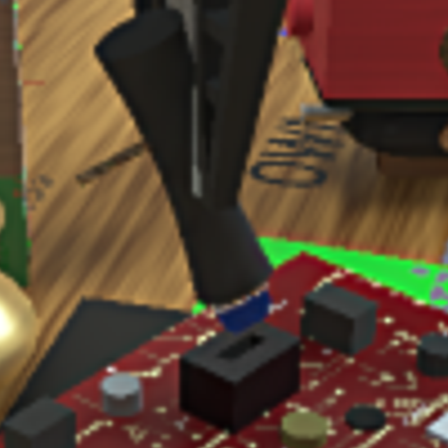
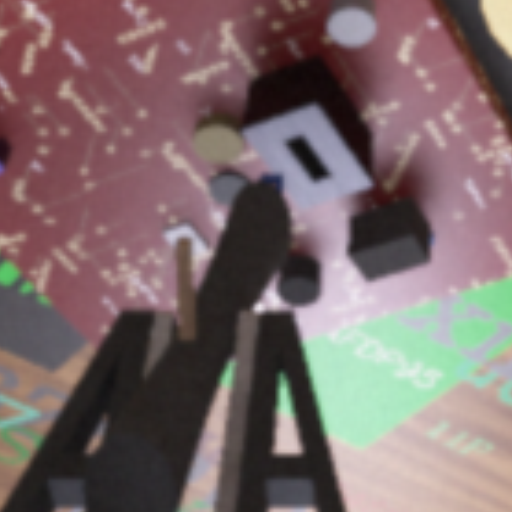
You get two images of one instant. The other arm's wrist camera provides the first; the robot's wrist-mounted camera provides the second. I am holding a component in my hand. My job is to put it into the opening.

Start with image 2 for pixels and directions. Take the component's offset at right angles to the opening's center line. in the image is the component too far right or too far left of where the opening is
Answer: too far left
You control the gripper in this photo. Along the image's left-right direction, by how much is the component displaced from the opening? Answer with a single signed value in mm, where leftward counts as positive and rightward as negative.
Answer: +3.7 mm
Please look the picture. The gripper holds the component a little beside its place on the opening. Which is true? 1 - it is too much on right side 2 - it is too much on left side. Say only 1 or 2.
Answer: 2
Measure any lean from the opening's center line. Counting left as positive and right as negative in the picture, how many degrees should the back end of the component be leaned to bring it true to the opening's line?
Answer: -9.2°
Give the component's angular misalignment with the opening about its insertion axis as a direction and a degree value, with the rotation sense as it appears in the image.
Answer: clockwise 25.2 deg
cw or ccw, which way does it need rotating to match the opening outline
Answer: ccw
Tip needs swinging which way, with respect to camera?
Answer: Toward the camera.
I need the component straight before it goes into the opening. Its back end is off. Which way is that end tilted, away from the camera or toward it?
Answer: Toward the camera.
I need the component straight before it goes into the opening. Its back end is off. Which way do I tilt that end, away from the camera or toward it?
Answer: Away from the camera.
